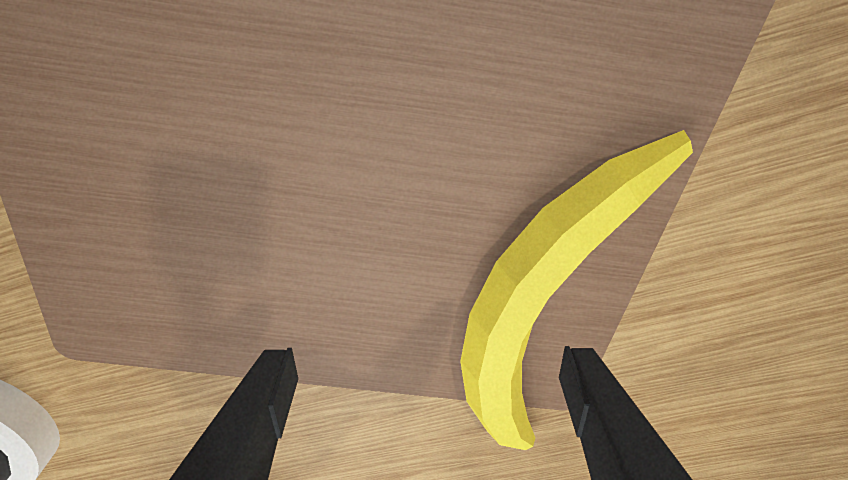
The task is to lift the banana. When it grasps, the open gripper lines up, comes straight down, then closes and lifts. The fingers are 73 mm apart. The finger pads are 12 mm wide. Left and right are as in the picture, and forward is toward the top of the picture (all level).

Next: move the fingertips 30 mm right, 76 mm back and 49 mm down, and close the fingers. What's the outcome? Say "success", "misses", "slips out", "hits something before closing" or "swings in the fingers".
misses

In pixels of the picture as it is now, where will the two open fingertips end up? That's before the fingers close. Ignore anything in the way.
(411, 401) and (575, 400)

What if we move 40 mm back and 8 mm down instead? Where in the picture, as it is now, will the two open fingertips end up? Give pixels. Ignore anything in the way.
(317, 430) and (537, 429)

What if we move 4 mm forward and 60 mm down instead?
(330, 235) and (524, 234)
